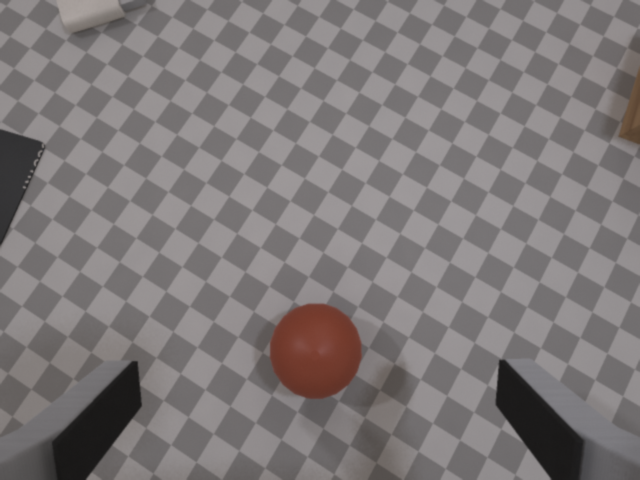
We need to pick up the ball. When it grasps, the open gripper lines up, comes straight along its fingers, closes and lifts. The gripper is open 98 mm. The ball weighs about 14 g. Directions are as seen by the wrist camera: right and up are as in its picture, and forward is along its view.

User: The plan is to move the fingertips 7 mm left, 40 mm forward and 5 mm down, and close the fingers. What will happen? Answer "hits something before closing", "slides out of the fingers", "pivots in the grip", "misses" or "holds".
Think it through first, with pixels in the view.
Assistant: Open fingertips: (170, 356) and (428, 355)
Their height above the table: 21 mm
Way in: clear.
The fingers overlap it by 14 mm from their tips.
Width at the pads: 34 mm
Once gripped, the pads press on it about 10° from head-on.
Weight: about 14 g
Center of mass: (315, 349)
The pads can hold that.
Answer: holds
